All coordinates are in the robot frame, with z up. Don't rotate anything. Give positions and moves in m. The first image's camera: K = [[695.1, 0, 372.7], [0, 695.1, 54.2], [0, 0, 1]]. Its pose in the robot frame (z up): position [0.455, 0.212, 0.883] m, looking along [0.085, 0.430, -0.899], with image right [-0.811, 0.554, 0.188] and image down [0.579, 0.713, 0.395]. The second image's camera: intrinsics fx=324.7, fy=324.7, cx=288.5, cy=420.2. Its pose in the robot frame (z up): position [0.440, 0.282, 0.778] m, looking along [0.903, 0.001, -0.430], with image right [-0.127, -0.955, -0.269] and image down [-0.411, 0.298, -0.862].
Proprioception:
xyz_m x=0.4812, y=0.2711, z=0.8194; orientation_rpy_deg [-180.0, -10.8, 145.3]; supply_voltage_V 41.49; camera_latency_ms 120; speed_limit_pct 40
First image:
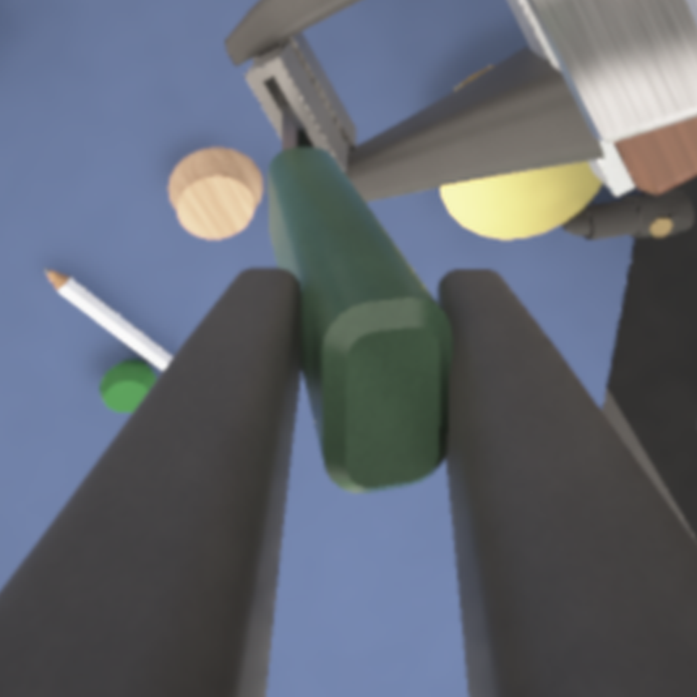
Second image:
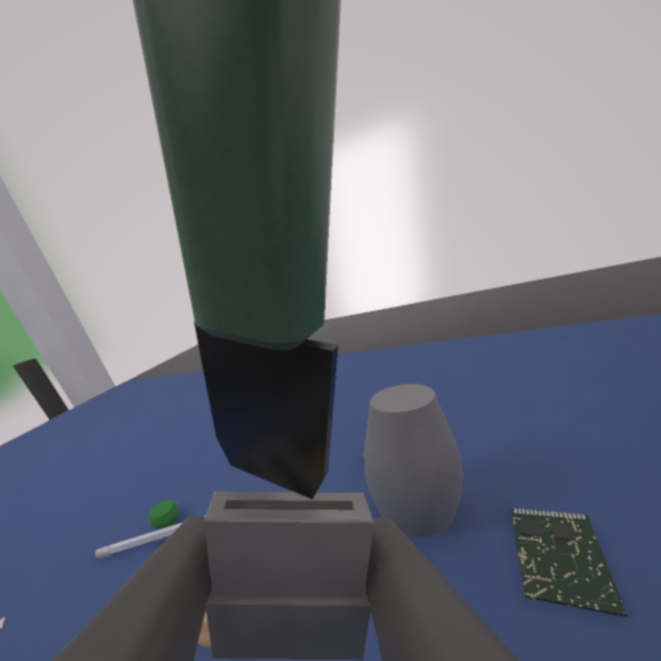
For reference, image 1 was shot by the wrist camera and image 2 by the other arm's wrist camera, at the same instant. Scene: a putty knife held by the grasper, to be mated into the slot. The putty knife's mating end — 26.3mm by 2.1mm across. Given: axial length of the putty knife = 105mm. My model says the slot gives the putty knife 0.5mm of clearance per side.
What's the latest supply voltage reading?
41.49 V
